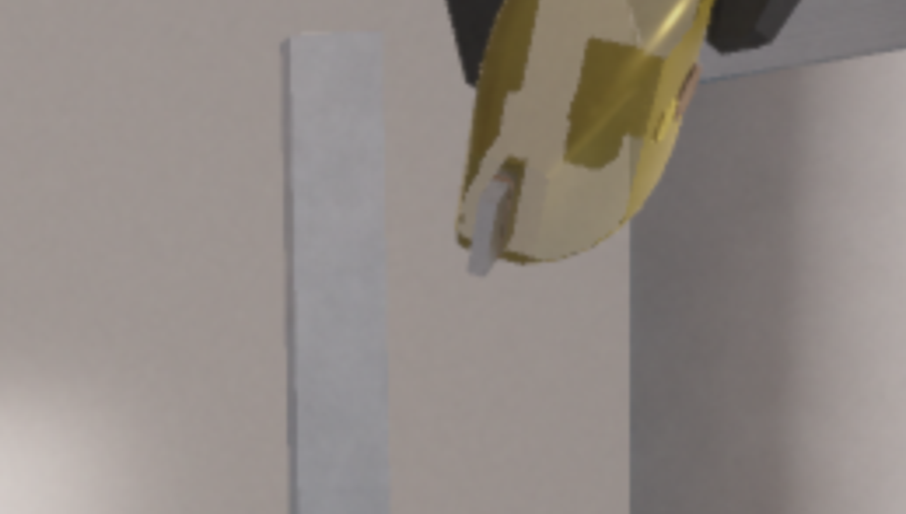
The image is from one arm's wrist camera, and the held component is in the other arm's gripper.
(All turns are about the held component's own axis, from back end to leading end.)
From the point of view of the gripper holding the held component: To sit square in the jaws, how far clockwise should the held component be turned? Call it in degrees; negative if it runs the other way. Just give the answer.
29.4

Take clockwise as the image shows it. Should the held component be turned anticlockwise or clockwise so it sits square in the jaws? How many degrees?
29.4° anticlockwise
